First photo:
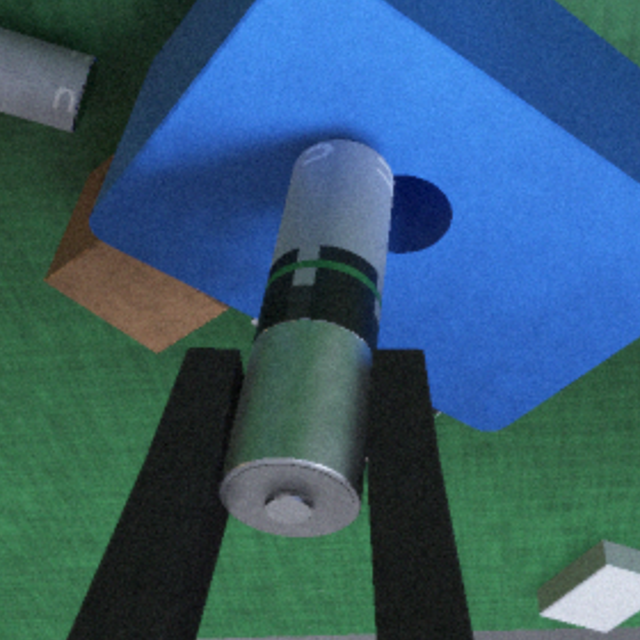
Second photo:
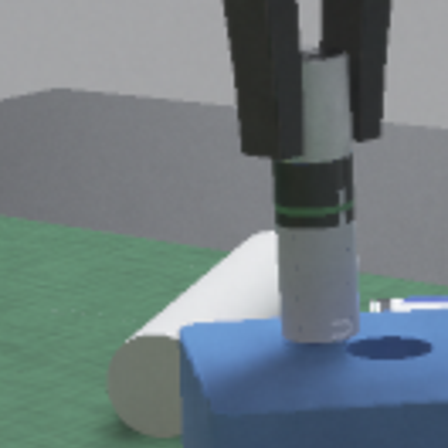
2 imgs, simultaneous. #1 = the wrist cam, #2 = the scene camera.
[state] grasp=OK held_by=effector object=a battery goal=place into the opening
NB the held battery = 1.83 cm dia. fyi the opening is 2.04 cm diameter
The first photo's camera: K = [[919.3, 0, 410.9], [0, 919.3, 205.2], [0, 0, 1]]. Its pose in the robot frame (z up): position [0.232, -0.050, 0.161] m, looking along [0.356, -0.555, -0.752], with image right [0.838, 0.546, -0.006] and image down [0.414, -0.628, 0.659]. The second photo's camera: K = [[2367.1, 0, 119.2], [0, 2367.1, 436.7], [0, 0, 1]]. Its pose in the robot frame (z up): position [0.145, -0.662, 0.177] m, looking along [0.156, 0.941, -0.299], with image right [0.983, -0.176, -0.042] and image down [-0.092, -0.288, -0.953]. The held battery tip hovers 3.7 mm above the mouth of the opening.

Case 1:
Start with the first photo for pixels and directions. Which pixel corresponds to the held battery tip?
(343, 178)
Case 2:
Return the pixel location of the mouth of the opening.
(399, 215)
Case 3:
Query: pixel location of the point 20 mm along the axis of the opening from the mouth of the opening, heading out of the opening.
(397, 291)
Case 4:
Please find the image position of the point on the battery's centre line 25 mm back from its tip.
(327, 277)
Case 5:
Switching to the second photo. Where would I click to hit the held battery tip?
(321, 333)
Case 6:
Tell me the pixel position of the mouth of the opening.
(389, 348)
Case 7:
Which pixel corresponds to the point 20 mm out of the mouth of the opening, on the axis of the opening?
(388, 263)
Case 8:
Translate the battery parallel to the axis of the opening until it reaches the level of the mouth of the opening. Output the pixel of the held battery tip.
(321, 348)
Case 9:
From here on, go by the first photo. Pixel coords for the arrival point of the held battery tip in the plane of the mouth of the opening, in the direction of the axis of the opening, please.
(344, 166)
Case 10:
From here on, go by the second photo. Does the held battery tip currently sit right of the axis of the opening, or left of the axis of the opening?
Left
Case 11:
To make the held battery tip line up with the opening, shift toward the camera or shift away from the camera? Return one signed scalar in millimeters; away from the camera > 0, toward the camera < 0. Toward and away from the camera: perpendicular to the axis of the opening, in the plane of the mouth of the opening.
-0.6
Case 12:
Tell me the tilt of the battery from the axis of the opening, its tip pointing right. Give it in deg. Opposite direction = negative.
2
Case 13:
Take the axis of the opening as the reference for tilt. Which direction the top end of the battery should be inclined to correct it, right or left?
It should be inclined to the right.
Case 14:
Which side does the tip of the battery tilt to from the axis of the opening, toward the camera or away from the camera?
Away
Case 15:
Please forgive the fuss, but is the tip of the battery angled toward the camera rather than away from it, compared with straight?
No
